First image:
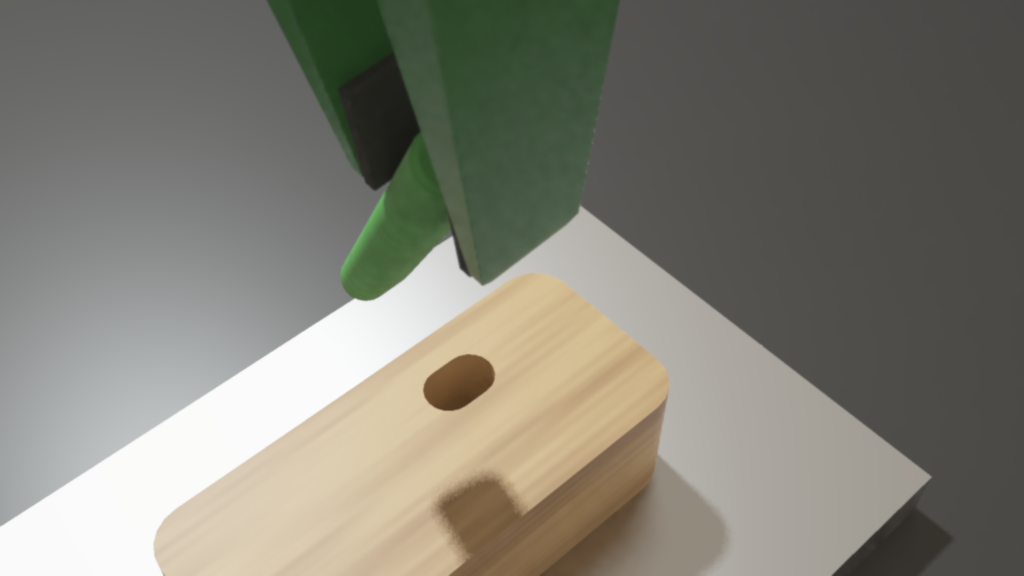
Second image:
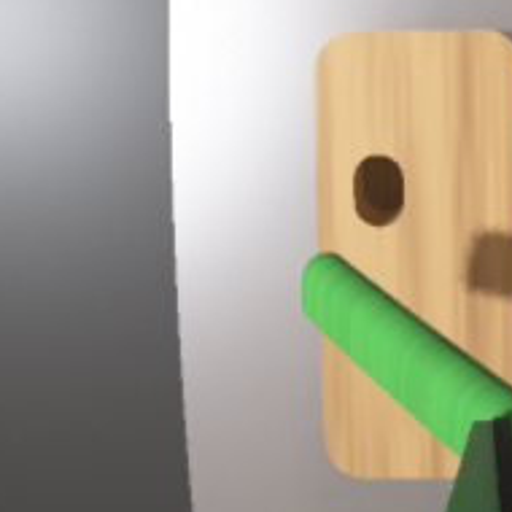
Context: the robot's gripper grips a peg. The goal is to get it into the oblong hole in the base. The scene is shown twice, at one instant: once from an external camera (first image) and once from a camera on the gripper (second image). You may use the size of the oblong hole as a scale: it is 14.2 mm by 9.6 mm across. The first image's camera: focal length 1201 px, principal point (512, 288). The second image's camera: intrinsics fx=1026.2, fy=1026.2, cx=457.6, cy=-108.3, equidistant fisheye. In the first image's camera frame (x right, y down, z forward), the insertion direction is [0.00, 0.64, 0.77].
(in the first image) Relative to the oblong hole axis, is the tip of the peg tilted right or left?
Left
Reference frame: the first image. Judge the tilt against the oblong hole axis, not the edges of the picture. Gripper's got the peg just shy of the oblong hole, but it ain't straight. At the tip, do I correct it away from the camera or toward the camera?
Toward
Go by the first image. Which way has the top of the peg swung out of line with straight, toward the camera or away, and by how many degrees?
Toward the camera, 32°
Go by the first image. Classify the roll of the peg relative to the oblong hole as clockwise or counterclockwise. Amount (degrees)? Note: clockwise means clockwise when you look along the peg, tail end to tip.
Clockwise, 1°
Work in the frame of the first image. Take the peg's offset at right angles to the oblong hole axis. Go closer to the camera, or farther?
Farther.
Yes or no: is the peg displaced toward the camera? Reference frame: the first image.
Yes
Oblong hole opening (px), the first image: (459, 382)
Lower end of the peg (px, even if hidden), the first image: (376, 269)
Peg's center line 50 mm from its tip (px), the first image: (427, 200)
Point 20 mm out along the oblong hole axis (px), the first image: (455, 313)
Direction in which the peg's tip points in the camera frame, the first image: [-0.23, 0.15, 0.96]
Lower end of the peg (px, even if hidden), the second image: (322, 285)
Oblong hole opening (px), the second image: (378, 191)
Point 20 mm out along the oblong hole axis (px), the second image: (369, 208)
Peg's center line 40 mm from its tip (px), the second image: (454, 397)
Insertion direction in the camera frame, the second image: [0.01, 0.14, 0.99]
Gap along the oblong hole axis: 33.8 mm
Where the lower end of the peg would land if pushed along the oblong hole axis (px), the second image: (346, 243)
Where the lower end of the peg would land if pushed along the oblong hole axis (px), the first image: (392, 391)
